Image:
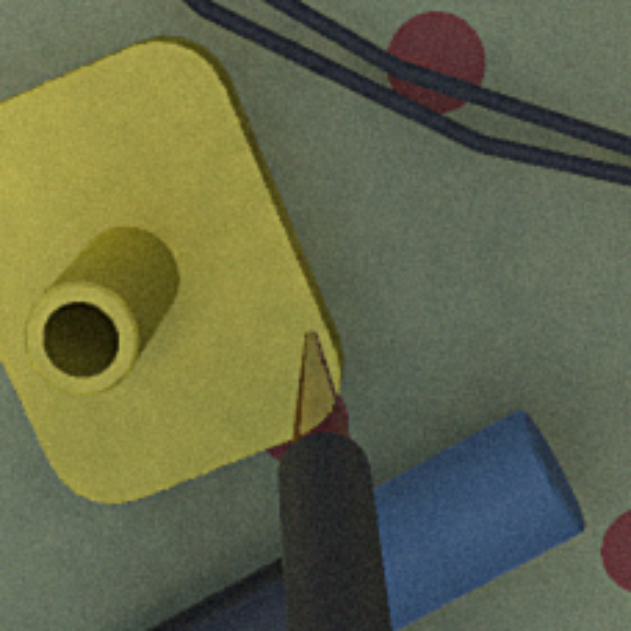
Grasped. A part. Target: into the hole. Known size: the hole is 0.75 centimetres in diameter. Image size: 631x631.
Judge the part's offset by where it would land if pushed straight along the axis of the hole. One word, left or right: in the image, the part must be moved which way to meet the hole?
left
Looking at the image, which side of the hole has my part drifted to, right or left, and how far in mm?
Right, 22.4 mm
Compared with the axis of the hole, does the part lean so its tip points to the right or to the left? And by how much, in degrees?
6 deg left
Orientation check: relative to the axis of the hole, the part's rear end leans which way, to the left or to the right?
right
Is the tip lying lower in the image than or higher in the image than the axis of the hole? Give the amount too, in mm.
1.3 mm higher
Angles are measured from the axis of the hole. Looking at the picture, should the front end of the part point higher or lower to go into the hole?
lower
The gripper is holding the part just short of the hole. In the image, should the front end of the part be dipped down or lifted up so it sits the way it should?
down
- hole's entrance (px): (80, 339)
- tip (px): (311, 335)
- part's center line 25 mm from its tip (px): (322, 456)
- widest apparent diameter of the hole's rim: 79 px
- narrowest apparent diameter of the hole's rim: 74 px
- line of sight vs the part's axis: 24 deg
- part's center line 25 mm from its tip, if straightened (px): (290, 400)
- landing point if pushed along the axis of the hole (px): (313, 329)
